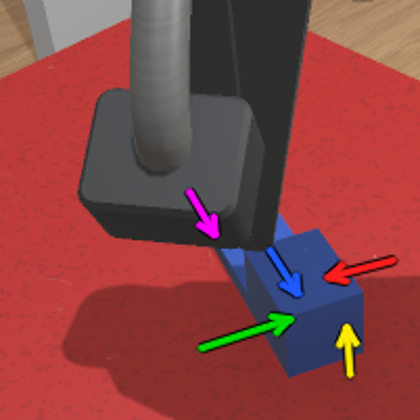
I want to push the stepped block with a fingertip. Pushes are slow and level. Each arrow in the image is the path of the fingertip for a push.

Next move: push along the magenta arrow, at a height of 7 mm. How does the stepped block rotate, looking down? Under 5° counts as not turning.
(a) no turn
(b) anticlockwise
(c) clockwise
a
